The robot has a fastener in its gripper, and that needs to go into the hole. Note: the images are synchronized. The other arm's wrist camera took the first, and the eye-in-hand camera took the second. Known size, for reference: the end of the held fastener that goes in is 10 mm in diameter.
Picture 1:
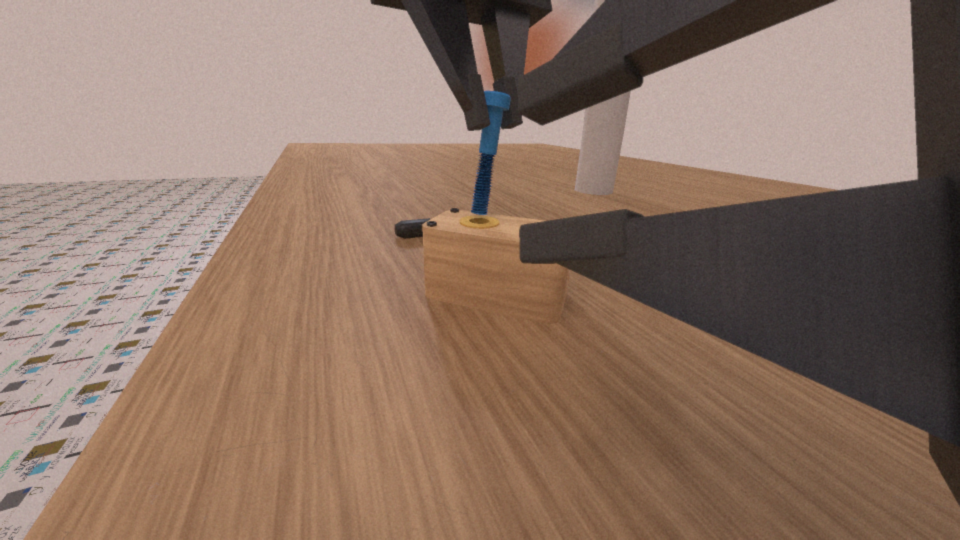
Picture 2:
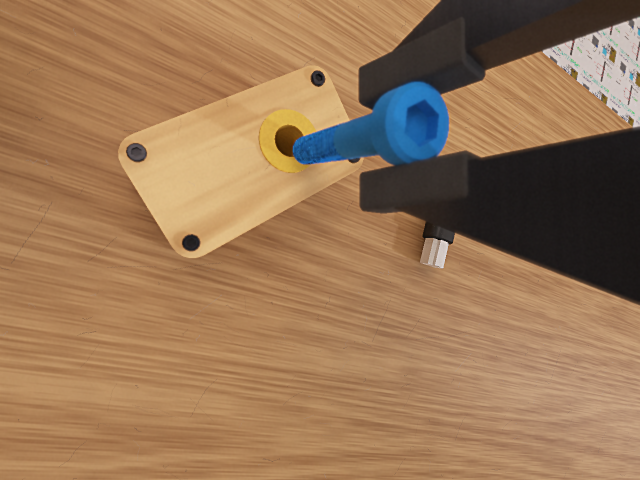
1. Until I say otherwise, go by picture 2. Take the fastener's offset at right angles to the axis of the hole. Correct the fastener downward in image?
No
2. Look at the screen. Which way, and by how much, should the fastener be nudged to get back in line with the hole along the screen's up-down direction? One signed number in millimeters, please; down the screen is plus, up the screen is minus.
-4 mm
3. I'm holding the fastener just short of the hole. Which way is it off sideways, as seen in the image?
Right.
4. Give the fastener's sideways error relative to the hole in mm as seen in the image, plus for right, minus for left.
+5 mm
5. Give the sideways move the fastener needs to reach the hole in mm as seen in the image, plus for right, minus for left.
-5 mm
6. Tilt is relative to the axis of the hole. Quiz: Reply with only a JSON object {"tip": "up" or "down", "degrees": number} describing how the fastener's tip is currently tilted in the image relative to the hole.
{"tip": "up", "degrees": 8}
